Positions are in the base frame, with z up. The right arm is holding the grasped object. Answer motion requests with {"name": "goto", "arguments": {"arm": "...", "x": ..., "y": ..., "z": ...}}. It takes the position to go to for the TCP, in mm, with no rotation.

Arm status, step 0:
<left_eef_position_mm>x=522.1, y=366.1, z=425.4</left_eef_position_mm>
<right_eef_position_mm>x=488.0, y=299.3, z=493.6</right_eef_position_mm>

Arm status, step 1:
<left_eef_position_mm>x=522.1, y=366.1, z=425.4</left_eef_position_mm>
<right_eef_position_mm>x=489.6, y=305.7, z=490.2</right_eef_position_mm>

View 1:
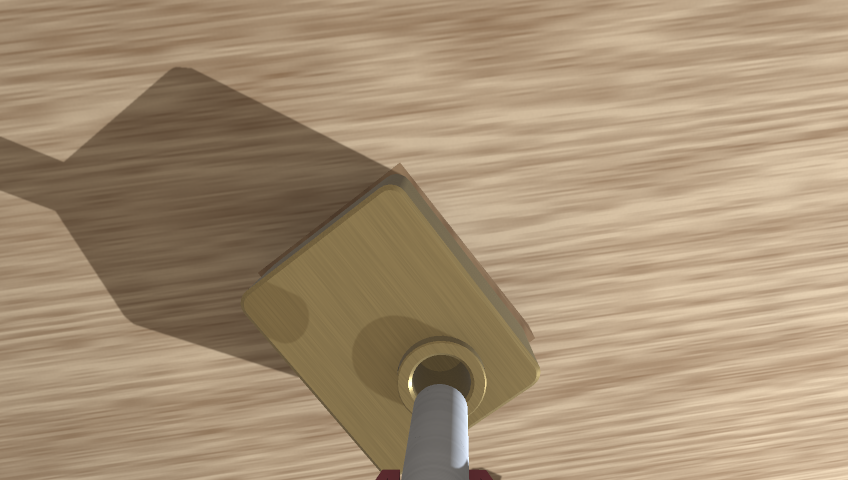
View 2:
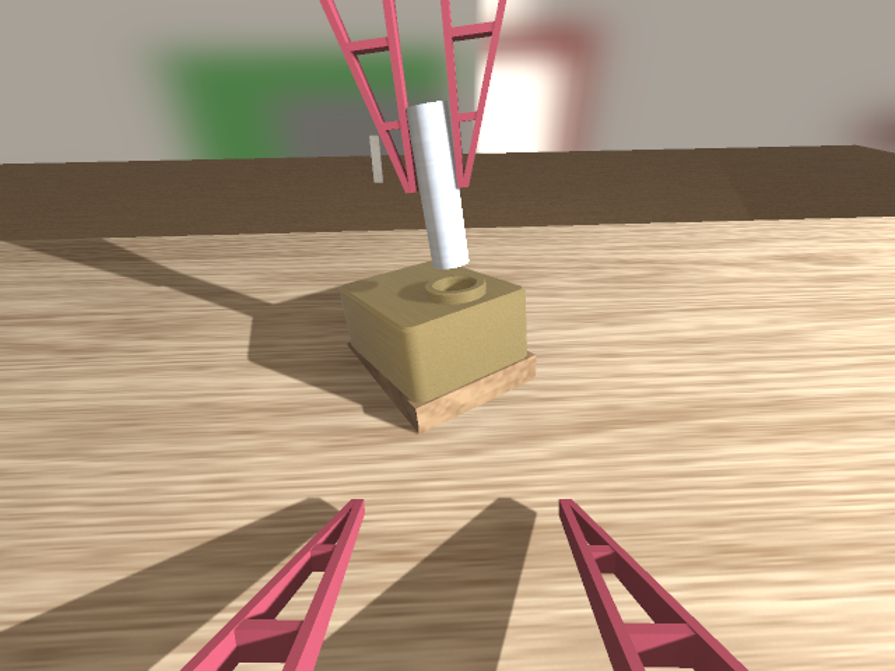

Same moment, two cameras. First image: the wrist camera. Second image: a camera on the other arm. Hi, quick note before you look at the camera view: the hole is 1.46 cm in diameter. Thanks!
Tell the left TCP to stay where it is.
{"name": "goto", "arguments": {"arm": "left", "x": 522.1, "y": 366.1, "z": 425.4}}

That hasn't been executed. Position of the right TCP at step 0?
x=488.0, y=299.3, z=493.6
